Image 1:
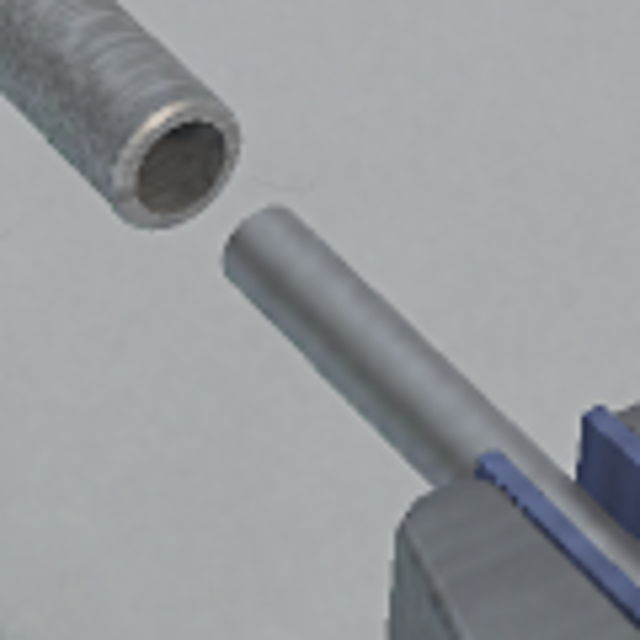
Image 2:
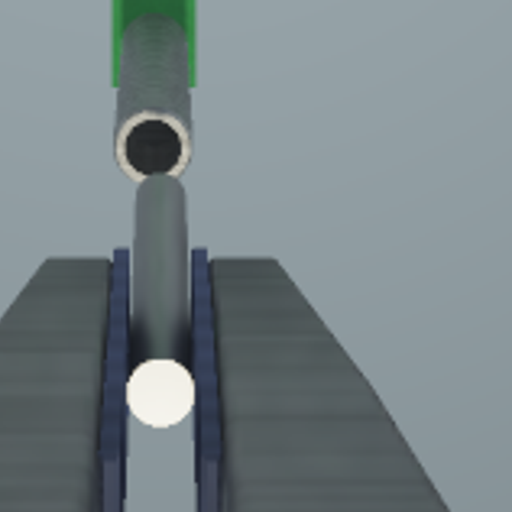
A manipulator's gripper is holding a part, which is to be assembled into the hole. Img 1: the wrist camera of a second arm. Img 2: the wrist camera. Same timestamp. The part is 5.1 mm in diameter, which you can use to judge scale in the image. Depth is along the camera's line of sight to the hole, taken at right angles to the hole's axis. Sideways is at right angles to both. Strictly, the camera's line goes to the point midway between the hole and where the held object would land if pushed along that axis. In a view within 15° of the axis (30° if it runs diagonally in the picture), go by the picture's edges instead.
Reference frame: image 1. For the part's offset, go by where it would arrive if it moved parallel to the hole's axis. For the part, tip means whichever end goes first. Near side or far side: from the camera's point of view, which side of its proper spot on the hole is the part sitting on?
Near side
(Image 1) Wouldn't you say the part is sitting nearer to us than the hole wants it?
Yes
